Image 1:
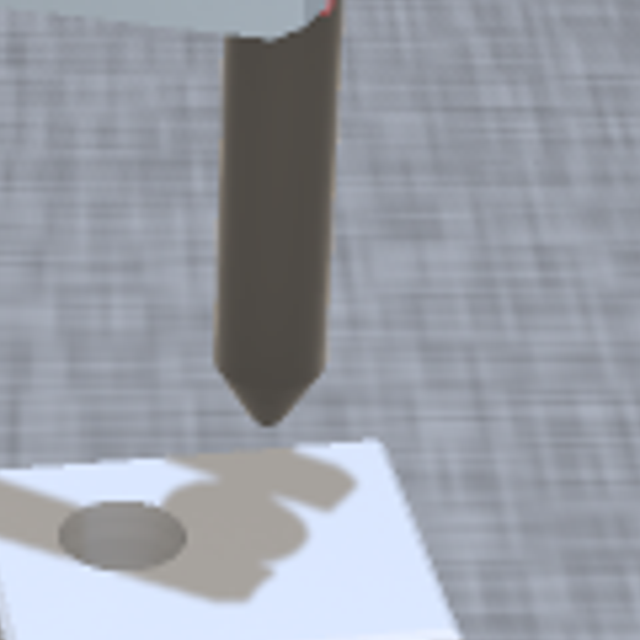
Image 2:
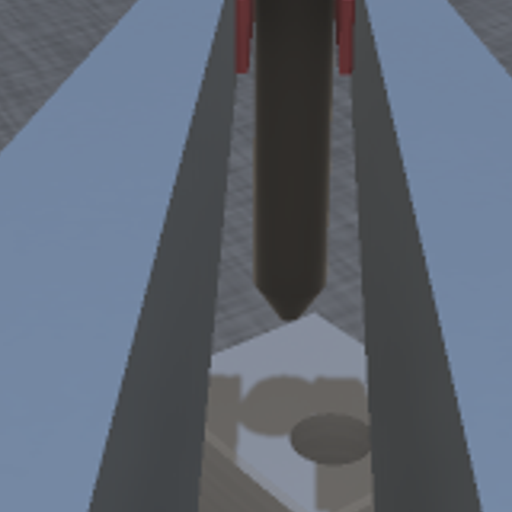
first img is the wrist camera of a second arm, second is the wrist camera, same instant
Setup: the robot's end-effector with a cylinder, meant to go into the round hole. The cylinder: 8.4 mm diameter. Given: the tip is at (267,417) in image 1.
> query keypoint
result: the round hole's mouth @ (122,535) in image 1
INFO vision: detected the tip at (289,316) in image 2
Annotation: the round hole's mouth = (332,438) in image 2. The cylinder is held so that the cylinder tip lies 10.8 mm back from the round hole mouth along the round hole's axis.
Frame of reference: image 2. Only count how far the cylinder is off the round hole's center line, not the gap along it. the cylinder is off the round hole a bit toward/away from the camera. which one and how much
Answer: away, 9 mm
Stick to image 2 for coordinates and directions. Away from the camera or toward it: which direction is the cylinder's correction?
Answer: Toward the camera.
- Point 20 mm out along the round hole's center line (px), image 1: (127,309)
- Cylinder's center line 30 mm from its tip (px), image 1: (282,60)
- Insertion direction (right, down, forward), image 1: [-0.04, 0.84, 0.54]
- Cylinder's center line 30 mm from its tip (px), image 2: (293,79)
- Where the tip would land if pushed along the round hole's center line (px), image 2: (288,390)
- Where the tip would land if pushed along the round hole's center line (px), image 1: (262,538)
